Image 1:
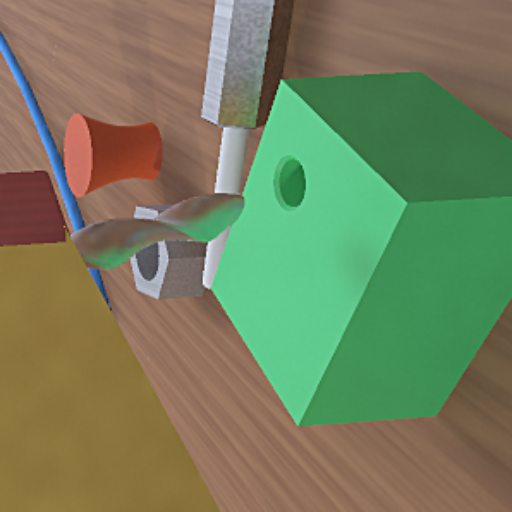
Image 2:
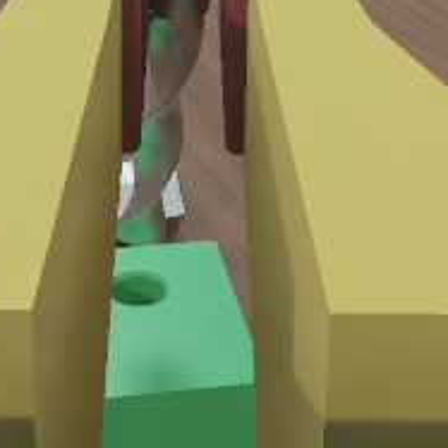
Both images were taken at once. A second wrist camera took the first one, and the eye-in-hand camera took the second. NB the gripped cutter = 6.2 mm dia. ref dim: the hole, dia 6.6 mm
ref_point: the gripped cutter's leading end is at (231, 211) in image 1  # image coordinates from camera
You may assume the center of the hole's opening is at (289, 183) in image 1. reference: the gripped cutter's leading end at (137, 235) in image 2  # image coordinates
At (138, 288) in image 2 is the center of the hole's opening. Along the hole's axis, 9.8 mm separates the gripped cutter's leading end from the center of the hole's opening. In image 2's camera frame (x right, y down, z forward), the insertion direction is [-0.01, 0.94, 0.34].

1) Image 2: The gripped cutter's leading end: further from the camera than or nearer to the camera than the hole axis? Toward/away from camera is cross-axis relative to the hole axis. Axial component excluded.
nearer
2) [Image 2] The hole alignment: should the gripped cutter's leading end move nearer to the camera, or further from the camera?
further
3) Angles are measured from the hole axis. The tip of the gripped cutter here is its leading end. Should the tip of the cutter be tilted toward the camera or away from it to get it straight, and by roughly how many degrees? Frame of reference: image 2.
Toward the camera, 19.1°
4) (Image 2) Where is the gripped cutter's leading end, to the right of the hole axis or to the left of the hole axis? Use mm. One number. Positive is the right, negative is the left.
0
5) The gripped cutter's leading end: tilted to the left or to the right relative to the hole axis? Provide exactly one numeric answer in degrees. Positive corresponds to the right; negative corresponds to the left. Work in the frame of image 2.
-6.4
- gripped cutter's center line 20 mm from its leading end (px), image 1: (110, 244)
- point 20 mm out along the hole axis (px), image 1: (145, 192)
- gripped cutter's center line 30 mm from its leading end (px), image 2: (171, 40)
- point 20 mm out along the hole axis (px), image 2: (138, 136)
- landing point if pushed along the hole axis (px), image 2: (137, 309)
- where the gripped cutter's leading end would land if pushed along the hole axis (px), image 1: (303, 206)
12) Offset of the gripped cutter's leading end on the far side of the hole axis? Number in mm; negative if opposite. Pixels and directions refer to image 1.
-3
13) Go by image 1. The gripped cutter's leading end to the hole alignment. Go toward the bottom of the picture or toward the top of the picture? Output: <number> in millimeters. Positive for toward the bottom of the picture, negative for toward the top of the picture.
-3
